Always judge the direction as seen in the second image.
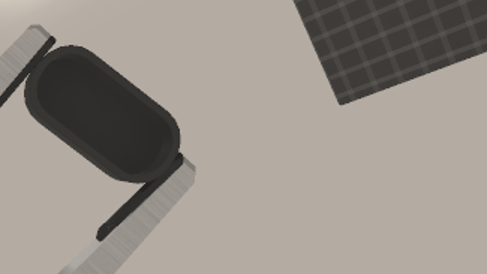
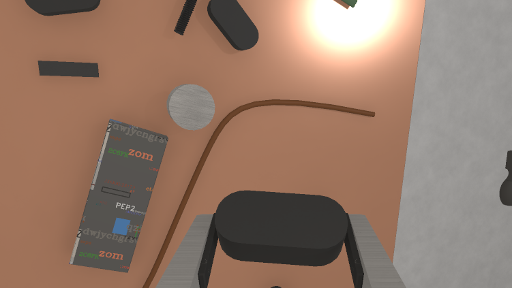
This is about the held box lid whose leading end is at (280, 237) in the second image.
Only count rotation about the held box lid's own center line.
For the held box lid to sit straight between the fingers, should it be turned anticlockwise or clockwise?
Anticlockwise

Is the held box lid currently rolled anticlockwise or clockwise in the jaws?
Clockwise
